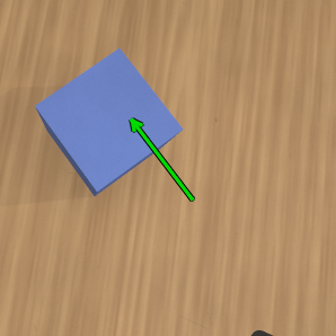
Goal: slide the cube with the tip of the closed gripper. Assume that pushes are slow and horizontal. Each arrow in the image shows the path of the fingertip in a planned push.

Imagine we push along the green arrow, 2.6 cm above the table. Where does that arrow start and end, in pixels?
From [192, 199] to [132, 120]

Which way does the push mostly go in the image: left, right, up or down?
up

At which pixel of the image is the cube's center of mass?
[105, 129]

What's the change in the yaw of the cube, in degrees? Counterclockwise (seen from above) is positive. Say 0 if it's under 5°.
32
